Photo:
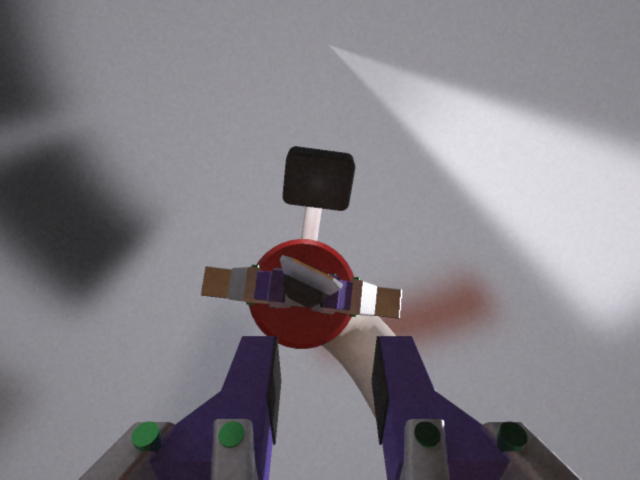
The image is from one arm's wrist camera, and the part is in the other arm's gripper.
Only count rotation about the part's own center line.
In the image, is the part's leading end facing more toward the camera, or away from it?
Toward
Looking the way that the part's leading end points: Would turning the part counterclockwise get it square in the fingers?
No
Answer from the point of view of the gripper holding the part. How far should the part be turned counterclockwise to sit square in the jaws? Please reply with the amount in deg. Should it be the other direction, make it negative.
-19
